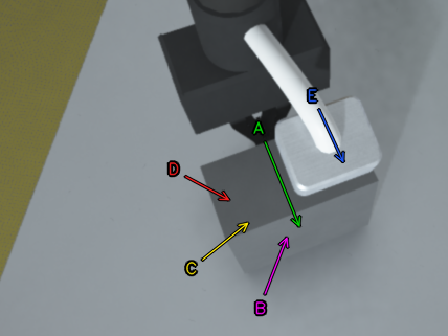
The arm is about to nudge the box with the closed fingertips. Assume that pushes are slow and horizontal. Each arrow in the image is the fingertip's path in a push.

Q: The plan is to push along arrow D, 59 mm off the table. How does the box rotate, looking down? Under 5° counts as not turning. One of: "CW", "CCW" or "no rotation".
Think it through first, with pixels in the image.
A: The push goes from (185, 176) to (228, 199).
In the image, it goes mostly right.
The center of mass is at (292, 198). Projected to the push's height, it's at (291, 193).
The push's line passes below the center of mass.
Pushing right, below the center of mass, turns it counterclockwise.
Answer: CCW
